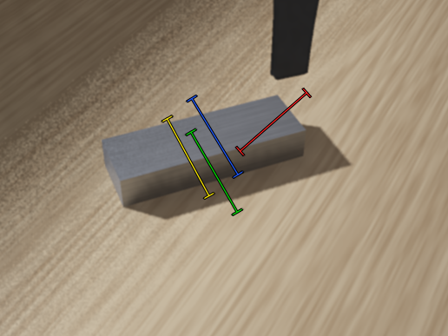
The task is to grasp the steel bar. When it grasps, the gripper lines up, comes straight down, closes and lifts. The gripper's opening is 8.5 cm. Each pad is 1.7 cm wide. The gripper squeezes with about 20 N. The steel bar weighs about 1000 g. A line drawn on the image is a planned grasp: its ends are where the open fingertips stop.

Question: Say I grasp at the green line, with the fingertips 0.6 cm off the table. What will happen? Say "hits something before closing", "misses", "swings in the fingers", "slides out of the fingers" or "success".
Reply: success
